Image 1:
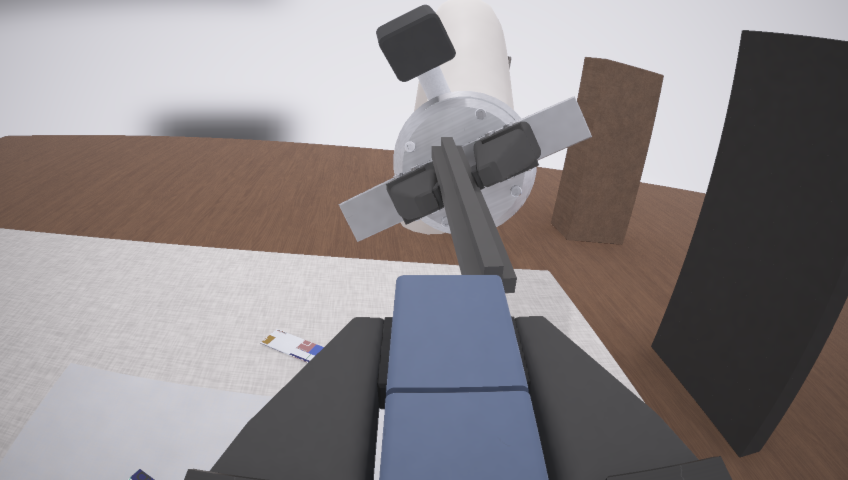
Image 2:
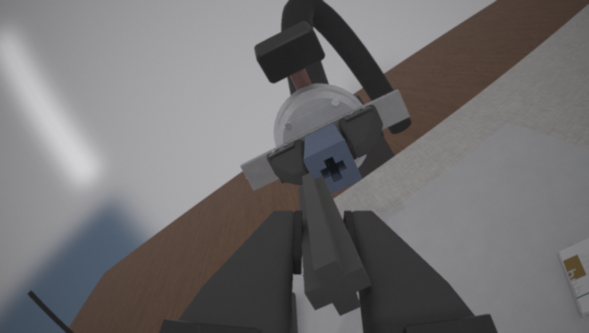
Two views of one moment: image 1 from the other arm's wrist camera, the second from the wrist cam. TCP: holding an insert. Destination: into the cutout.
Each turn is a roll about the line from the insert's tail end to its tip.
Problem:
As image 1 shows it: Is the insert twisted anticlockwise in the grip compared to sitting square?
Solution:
No
